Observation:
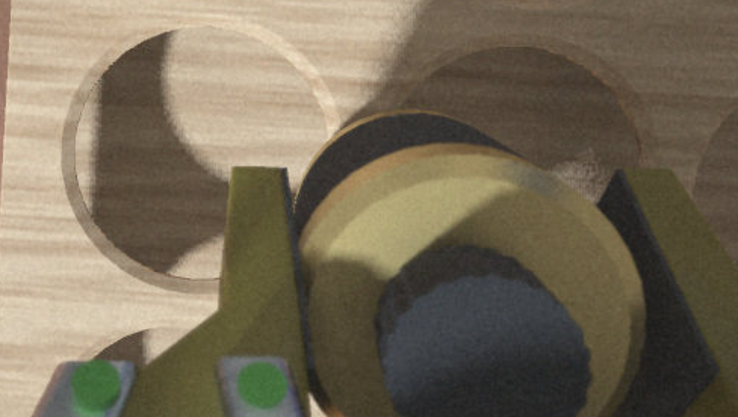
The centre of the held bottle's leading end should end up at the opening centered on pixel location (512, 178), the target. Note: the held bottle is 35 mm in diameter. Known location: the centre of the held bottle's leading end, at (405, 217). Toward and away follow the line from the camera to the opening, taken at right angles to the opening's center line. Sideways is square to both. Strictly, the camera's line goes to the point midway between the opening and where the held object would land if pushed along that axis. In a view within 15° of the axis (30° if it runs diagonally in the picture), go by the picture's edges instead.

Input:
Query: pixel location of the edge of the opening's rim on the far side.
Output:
(634, 231)

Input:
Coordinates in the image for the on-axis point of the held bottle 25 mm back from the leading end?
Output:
(425, 255)

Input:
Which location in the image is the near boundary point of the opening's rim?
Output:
(392, 125)

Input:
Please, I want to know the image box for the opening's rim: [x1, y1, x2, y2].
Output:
[379, 46, 648, 306]

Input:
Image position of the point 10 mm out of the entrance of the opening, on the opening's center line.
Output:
(537, 185)

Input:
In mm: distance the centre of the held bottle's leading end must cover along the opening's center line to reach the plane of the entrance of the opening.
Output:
3.9 mm

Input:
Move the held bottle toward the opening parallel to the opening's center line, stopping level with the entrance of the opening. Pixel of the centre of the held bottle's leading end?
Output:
(399, 213)

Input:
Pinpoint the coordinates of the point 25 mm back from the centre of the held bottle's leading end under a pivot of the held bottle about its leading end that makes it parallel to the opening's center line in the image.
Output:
(453, 247)

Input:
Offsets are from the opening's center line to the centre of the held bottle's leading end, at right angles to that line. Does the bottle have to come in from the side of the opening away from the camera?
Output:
No

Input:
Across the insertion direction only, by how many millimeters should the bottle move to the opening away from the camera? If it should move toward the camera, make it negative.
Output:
+13.9 mm

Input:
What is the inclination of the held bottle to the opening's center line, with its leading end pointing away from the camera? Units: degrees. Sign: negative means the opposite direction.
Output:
6

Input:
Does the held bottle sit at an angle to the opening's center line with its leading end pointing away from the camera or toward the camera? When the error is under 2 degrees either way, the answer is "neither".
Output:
away

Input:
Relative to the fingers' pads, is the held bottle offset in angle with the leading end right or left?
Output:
right
